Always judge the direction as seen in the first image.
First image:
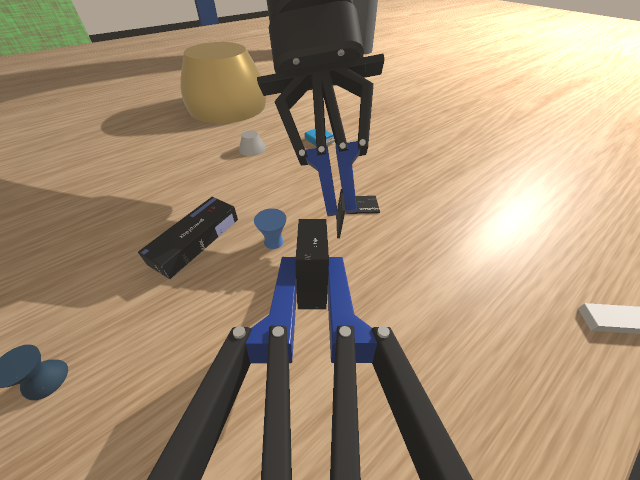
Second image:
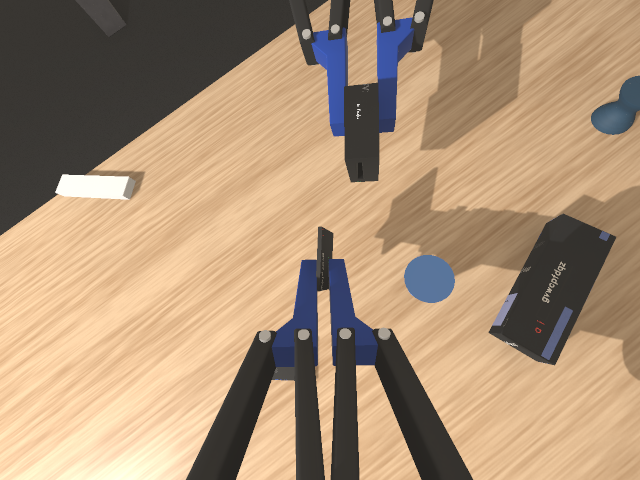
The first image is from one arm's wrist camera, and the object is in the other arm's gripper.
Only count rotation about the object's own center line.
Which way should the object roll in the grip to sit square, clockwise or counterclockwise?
counterclockwise
